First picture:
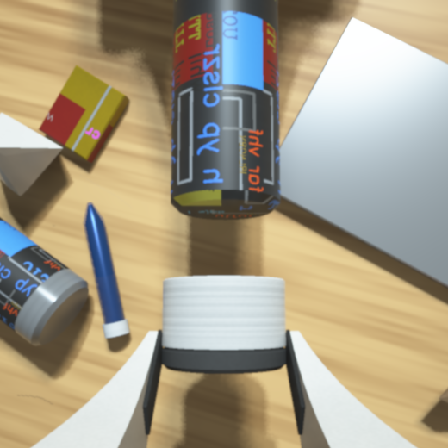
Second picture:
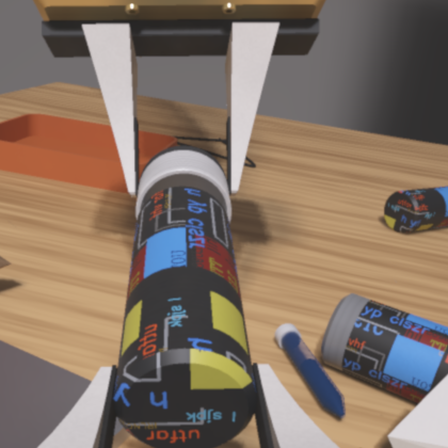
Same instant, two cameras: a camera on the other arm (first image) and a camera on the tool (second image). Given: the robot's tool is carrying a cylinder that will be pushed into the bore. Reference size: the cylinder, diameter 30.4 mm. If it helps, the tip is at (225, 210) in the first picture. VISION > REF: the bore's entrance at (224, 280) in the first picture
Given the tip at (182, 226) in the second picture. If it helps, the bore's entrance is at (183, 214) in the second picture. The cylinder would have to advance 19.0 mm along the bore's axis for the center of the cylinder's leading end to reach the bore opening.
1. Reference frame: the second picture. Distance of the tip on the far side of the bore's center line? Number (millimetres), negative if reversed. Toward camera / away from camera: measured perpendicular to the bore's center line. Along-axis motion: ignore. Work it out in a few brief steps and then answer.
The second picture: tip at (182, 226), bore at (183, 214)
The first picture: tip at (225, 210), bore at (224, 280)
Let g be the gap along the axis, d the offset away from the second picture's camera, and s the offset to the right in the second picture
s ≈ -0.4 mm
In the second picture it looks 4.0 mm out along the axis: 0.45 g + 0.89 d = 4.0
In the first picture it looks 19.3 mm out along the axis: 1.0 g - 0.07 d = 19.3
Solving: g = 18.9 mm, d = -5.1 mm
Answer: -5.1
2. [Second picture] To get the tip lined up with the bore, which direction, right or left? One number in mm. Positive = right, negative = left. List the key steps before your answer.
Tip at (182, 226), bore at (183, 214)
Gap along the axis ≈ 19.0 mm
Pushed straight in, it lands at (182, 201)
Its miss has a component of 1.1 px left
Scale that way ≈ 2.81 px/mm
Offset = 1.1 / 2.81 = 0.4 mm
Answer: +0.4
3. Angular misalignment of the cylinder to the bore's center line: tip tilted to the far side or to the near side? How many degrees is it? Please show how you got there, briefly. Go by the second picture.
If it were straight, the cylinder would be seen about 28° from end-on
It's seen about 28° from end-on
Its rear end leans 28 - 28 = 0°
Answer: 0°
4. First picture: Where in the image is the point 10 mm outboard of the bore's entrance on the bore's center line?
(224, 245)
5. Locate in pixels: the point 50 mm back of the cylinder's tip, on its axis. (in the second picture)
(184, 318)
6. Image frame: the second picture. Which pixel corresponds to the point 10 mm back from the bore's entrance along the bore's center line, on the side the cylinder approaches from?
(184, 227)
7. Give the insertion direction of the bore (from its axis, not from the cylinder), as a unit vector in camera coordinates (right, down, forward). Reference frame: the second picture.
[-0.02, -0.55, 0.83]
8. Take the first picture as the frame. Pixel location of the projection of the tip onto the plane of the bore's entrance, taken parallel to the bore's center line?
(225, 279)
